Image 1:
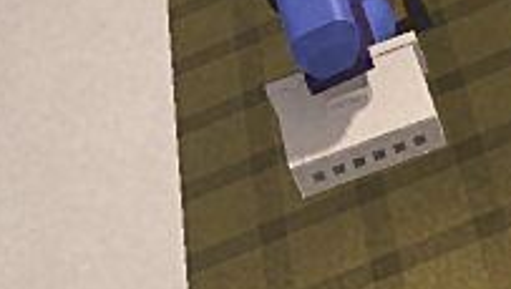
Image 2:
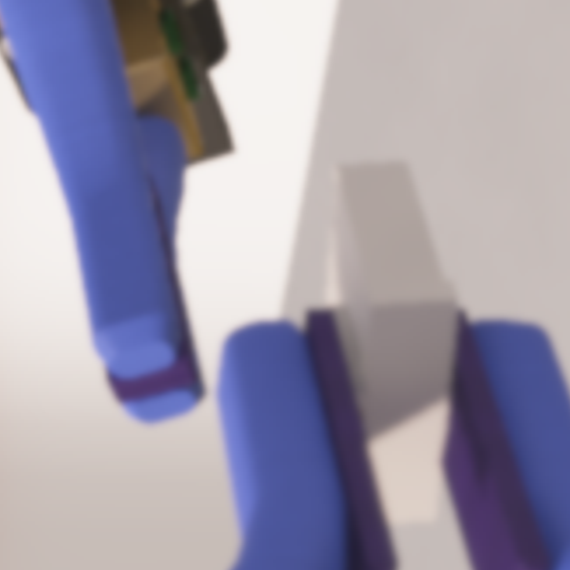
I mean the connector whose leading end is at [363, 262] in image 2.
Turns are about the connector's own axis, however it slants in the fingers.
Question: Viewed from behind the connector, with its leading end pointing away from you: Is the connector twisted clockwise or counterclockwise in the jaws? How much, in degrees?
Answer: 4.5° counterclockwise
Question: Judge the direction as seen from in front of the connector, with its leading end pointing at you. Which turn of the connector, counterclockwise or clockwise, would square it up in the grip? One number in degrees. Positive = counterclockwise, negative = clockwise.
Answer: 4.5
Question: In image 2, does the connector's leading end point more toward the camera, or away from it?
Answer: Away
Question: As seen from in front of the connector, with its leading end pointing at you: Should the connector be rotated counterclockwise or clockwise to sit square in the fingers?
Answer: Counterclockwise
